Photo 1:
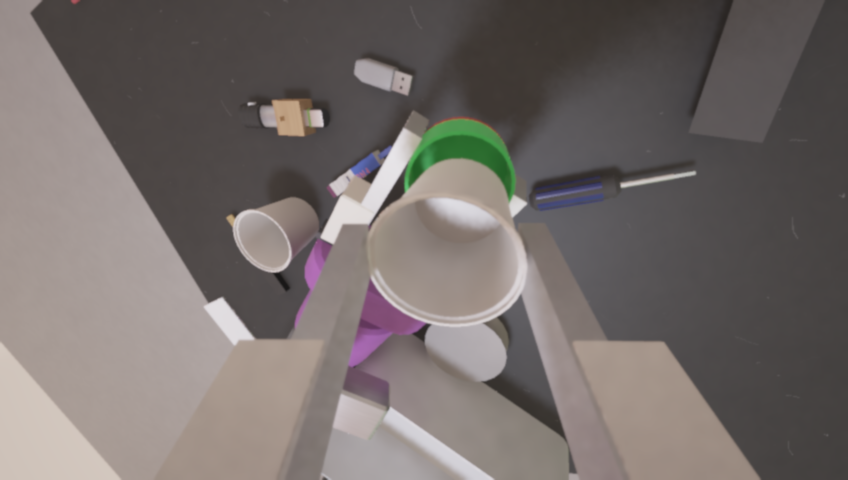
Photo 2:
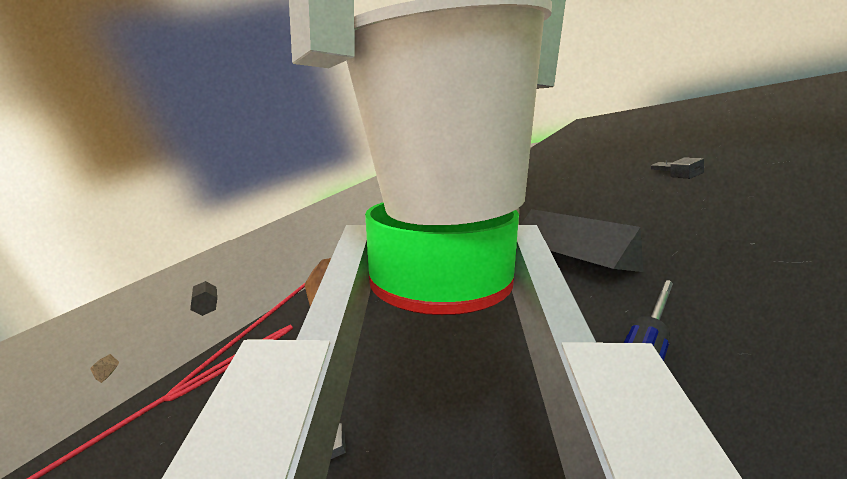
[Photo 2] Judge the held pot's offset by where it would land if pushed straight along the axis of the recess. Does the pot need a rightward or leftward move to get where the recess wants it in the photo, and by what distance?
Leftward, 3.8 mm

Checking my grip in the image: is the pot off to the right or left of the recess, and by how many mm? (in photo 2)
Right, 3.8 mm

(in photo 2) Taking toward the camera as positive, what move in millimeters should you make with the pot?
-5.3 mm

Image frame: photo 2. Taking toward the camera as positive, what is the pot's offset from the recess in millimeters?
5.3 mm

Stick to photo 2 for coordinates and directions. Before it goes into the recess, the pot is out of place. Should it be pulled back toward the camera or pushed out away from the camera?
Pushed out

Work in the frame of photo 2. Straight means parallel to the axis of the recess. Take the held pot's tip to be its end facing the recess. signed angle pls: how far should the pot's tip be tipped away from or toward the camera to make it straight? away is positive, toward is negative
-4°

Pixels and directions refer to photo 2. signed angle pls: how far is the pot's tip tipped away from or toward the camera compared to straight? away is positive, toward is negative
+4°

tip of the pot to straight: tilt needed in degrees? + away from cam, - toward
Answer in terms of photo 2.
-4°

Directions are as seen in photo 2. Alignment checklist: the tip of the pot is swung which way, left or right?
right

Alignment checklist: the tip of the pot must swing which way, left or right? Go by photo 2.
left

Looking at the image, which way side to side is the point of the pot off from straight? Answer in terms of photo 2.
Right
